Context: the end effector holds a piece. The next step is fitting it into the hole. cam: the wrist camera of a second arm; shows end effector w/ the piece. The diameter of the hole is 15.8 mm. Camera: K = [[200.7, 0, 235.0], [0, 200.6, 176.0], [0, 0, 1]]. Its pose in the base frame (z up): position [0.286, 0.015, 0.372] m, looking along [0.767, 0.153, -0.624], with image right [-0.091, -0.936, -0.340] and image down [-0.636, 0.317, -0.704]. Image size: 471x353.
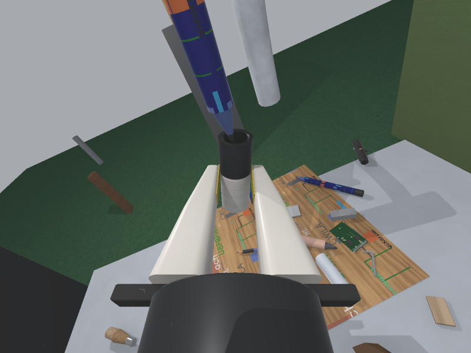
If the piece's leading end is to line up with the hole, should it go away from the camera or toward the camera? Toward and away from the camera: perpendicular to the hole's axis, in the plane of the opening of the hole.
Away
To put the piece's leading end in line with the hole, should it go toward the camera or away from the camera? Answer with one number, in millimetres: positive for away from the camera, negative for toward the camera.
+8.3
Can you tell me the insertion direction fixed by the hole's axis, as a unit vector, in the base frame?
[0.00, 0.34, -0.94]
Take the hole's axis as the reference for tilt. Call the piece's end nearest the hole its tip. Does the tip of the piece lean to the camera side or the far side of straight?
It leans to the far side, by 9°.
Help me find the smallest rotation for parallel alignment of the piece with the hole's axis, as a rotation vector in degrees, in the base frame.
[15, 7, 3]
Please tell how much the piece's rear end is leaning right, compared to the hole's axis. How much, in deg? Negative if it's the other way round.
-15
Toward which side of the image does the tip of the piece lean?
Right
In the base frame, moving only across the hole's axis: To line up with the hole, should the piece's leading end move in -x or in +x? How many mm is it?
+x, 8.1 mm
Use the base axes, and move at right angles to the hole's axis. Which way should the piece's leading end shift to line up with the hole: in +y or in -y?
-y
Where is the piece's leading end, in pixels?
x=232, y=140
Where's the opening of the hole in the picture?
x=235, y=136
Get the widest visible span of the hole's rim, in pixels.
26 px
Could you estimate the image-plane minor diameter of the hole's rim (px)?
12 px
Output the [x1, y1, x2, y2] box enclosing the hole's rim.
[222, 130, 248, 143]
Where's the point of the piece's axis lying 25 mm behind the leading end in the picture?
x=218, y=100
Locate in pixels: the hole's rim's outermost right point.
x=248, y=136
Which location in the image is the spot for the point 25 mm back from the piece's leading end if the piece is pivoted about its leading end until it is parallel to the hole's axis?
x=232, y=95
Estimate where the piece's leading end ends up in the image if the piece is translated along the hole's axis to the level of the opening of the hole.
x=232, y=143
